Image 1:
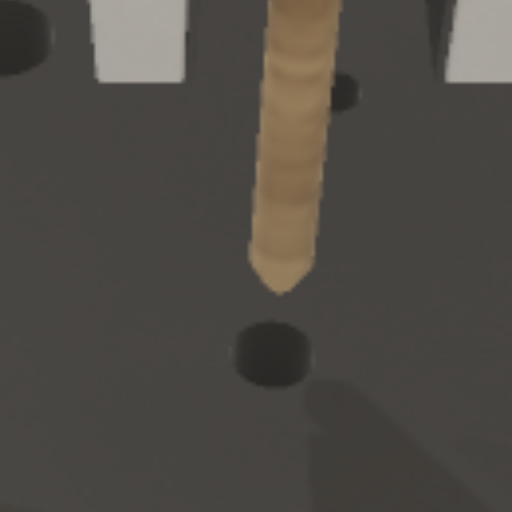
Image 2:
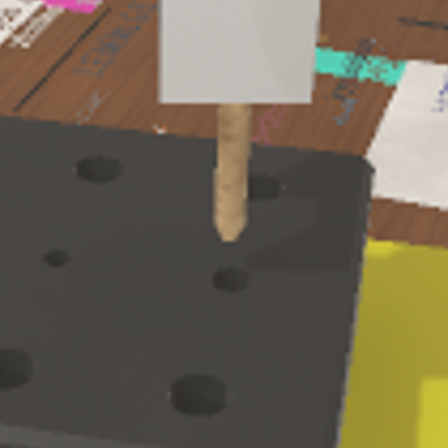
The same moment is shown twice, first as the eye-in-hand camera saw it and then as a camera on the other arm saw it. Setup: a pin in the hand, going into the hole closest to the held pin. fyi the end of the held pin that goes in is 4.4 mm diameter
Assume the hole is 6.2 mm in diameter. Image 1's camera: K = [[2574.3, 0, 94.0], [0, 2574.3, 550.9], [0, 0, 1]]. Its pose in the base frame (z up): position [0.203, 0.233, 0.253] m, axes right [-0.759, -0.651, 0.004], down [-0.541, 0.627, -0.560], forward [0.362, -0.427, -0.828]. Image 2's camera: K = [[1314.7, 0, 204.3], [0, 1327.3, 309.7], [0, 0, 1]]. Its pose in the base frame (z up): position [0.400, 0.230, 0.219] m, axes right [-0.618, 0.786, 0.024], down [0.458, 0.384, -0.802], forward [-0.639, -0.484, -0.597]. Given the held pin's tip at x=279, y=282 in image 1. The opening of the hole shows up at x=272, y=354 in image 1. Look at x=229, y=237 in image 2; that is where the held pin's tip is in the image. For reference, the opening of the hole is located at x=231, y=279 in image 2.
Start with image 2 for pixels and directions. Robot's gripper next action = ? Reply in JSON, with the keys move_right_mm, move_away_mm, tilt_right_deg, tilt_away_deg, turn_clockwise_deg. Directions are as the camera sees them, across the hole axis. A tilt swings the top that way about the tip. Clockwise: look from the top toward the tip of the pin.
{"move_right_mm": 0.6, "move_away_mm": 0.0, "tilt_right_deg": 0, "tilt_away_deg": 0, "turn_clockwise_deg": 0}
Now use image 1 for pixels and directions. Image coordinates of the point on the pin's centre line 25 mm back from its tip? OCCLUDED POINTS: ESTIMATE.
x=302, y=24
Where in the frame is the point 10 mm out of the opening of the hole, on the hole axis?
x=281, y=265
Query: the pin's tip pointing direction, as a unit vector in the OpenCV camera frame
[0.00, 0.56, 0.83]
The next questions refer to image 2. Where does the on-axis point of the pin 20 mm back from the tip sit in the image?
x=234, y=115
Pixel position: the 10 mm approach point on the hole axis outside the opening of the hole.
x=233, y=223
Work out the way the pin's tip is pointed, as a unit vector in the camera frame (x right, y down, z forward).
[-0.03, 0.80, 0.60]
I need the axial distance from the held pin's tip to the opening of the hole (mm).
7.5 mm
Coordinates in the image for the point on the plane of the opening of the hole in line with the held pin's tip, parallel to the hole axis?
x=227, y=279
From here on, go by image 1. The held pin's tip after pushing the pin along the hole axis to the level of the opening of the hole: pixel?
x=273, y=348
